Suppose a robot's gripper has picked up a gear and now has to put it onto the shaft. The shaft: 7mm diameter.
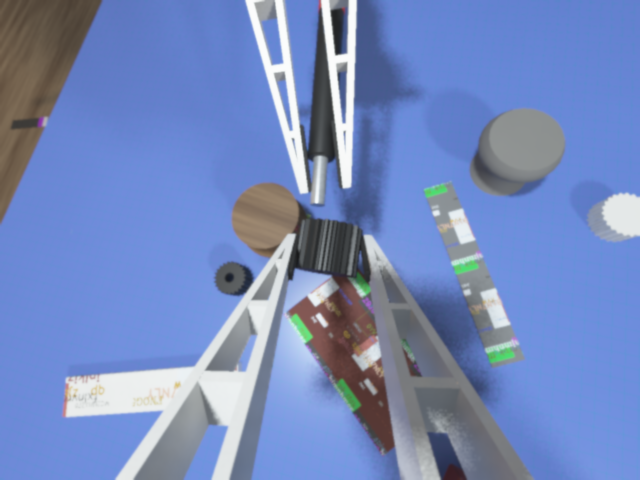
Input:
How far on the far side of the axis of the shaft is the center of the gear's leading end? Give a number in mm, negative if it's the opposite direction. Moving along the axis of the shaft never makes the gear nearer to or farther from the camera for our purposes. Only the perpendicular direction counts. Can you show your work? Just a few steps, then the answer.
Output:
Leading end at (332, 226), shaft at (317, 205)
Gap along the axis ≈ 10.8 mm
Pushed straight on, it lands at (333, 203)
Its miss has a component of 3.0 px towards the camera
Scale that way ≈ 0.55 px/mm
Offset = 3.0 / 0.55 = 5.5 mm
Answer: -5.5
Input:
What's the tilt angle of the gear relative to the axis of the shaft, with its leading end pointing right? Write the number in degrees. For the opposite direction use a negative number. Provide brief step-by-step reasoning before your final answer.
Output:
Leading end at (332, 226)
20 mm back along its center line: (325, 271)
If it were straight, that would be at (329, 271)
The difference has a component of 3.8 px left
At about 2.3 px/mm, that's 3.8 / 2.3 = 1.7 mm
Its rear end leans asin(1.7 / 20) = 5° that way, so its leading end points right
Answer: +5
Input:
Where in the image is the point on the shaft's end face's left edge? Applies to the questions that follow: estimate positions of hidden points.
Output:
(310, 204)
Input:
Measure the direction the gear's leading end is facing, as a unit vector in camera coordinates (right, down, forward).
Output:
[0.15, -0.97, 0.17]
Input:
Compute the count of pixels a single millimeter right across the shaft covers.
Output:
2.1
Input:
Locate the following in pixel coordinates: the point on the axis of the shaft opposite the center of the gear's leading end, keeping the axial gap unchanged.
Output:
(315, 227)
